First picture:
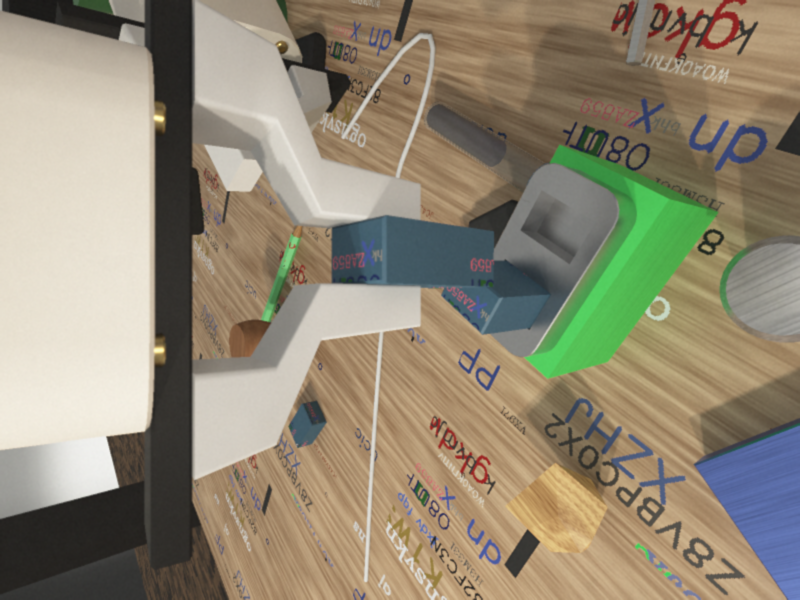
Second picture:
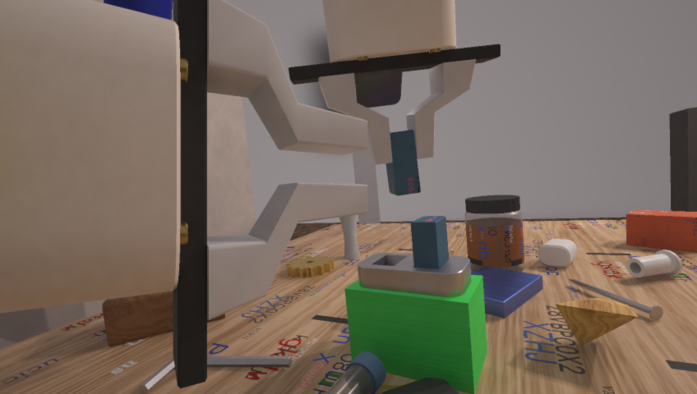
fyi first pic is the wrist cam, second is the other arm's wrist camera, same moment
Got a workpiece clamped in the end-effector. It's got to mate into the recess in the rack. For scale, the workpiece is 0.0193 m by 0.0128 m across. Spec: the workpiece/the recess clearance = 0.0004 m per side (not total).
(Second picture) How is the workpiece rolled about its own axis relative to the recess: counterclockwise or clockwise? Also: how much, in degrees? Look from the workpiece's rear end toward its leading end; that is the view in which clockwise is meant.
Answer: counterclockwise, 35 degrees
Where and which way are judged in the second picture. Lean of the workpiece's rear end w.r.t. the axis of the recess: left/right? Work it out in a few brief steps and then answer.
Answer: Leading end at (404, 192)
30 mm back along its center line: (397, 138)
If it were straight, that would be at (399, 137)
The difference has a component of 2.3 px left
At about 1.88 px/mm, that's 2.3 / 1.88 = 1.2 mm
Its rear end leans asin(1.2 / 30) = 2° that way, so its leading end points right
Final answer: left
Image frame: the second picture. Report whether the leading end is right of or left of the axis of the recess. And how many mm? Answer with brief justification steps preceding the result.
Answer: Leading end at (404, 192), recess at (390, 260)
Gap along the axis ≈ 37.3 mm
Pushed straight in, it lands at (409, 259)
Its miss has a component of 19.9 px right
Scale that way ≈ 1.8 px/mm
Offset = 19.9 / 1.8 = 11.1 mm
Final answer: right, 11.1 mm
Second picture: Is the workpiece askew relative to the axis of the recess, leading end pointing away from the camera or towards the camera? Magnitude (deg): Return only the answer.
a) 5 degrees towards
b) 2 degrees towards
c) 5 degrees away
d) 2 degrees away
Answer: d
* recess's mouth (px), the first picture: (555, 226)
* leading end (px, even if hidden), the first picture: (464, 261)
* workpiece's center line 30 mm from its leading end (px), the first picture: (365, 253)
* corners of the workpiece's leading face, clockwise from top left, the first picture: (438, 241), (493, 234), (493, 284), (438, 286)
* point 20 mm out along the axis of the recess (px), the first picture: (515, 221)
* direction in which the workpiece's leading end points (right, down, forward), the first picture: [0.77, 0.00, 0.64]
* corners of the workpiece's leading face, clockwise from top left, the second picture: (390, 193), (410, 190), (419, 192), (397, 195)
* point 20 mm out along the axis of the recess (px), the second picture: (386, 225)
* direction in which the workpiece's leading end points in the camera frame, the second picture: [0.14, 0.98, 0.11]
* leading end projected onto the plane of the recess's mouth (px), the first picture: (546, 263)
